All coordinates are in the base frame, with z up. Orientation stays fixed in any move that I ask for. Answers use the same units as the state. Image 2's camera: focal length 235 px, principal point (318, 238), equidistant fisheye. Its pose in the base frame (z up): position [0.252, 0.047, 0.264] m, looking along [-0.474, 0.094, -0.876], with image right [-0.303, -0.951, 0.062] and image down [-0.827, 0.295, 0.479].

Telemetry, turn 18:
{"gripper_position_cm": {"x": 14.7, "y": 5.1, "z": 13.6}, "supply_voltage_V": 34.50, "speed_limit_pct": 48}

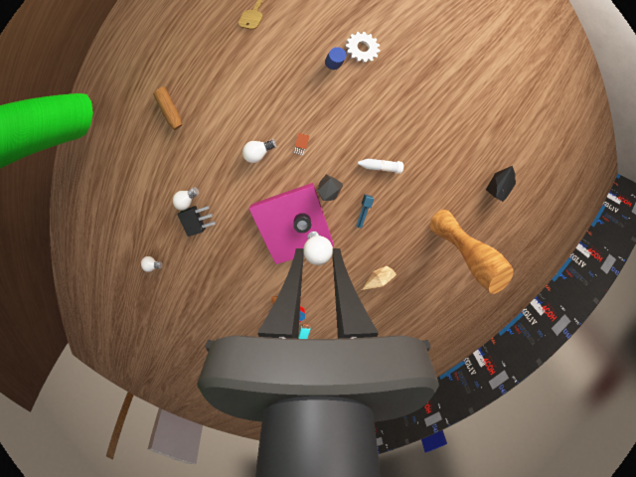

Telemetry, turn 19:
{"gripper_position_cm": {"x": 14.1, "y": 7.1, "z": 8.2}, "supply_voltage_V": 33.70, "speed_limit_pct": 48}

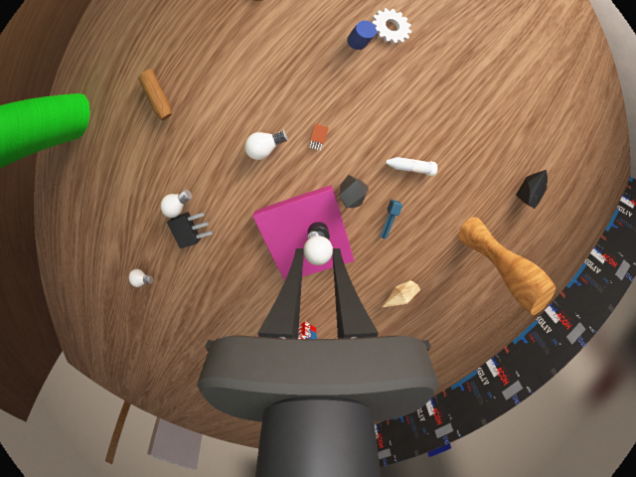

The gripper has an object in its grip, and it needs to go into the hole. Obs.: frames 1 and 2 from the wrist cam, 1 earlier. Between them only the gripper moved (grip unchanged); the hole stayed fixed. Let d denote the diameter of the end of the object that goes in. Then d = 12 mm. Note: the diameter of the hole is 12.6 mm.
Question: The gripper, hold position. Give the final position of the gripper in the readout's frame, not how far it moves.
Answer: {"x": 14.1, "y": 7.1, "z": 8.2}
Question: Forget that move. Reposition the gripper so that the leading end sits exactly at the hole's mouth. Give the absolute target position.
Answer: {"x": 13.8, "y": 6.6, "z": 8.1}
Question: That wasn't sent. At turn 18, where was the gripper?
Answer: {"x": 14.7, "y": 5.1, "z": 13.6}
